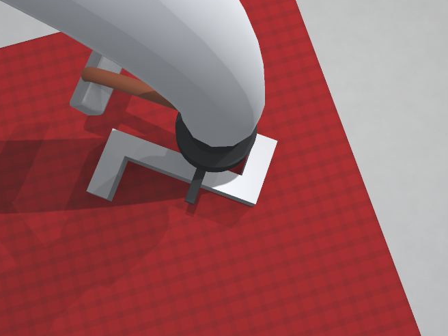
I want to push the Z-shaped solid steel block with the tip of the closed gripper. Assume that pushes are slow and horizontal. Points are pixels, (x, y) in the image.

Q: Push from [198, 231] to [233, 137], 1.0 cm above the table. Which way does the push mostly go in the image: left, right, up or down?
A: up

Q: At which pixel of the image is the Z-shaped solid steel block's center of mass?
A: [183, 167]

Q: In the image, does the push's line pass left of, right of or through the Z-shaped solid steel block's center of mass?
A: Right of it

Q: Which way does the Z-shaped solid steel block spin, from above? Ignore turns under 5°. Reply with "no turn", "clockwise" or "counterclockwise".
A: counterclockwise
